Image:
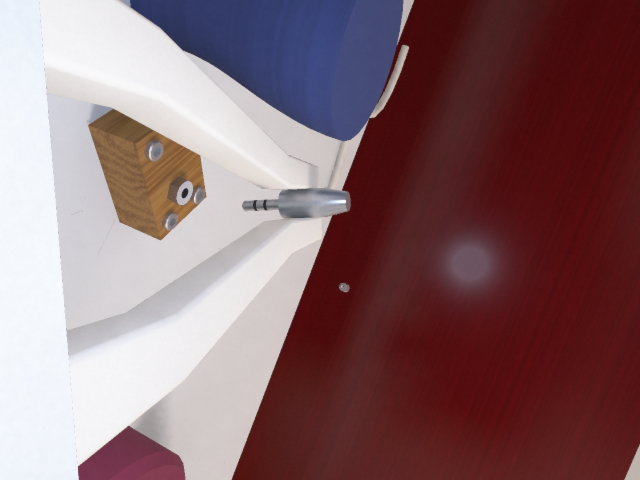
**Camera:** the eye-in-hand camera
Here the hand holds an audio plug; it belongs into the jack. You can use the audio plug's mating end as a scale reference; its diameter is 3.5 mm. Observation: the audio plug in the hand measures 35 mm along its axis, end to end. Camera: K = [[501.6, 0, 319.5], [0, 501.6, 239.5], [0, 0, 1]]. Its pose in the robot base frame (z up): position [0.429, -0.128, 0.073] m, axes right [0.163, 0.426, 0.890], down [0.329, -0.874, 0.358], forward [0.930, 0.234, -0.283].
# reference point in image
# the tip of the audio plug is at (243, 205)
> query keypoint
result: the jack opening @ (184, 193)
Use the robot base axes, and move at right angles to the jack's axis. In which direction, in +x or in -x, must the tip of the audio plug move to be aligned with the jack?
+x

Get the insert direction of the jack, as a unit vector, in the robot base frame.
[0.00, 0.00, -1.00]

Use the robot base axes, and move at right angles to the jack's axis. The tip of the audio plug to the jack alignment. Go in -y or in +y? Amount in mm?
-y, 2.4 mm

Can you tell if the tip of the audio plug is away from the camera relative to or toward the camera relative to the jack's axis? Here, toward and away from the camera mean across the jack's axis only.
toward

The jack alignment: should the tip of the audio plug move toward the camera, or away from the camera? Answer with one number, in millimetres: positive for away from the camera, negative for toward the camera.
3.8

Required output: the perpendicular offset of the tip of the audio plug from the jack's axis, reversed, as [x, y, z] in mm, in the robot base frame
[4.6, -2.4, 0.0]

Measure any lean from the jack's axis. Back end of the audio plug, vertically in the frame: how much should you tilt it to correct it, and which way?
21.6°, down

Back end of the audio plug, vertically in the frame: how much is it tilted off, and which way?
21.6°, up

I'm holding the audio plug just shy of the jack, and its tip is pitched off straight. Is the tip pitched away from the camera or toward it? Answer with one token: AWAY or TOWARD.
AWAY

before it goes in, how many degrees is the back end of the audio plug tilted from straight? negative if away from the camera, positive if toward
+4.1°

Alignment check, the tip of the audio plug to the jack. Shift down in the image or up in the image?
down
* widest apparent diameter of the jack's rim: 11 px
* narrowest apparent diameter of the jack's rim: 6 px
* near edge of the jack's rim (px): (182, 192)
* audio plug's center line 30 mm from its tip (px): (332, 202)
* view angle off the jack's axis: 57.7 degrees
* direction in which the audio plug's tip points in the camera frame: [-0.95, 0.02, 0.32]
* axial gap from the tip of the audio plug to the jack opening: 24.4 mm
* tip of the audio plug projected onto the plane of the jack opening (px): (182, 181)
